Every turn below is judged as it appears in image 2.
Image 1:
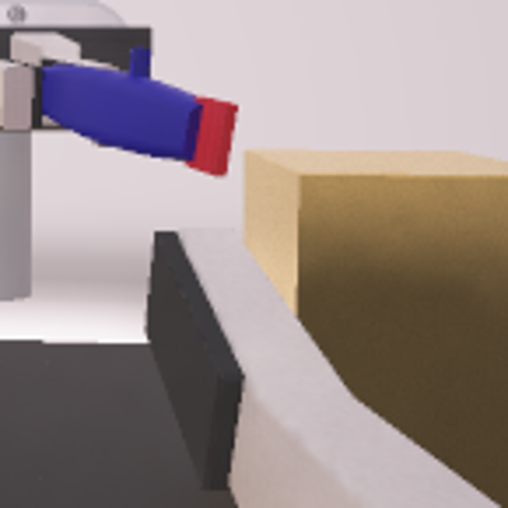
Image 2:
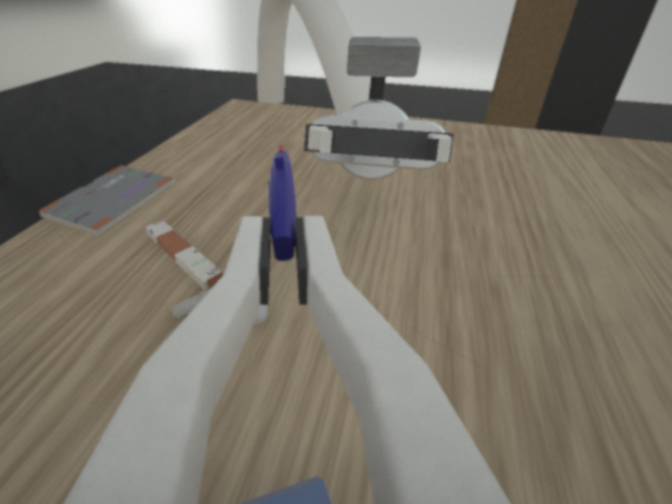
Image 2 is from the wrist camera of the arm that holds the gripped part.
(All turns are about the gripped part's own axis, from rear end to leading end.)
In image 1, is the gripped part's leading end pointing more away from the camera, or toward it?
toward
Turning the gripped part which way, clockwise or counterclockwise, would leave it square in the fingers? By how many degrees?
clockwise, 7°
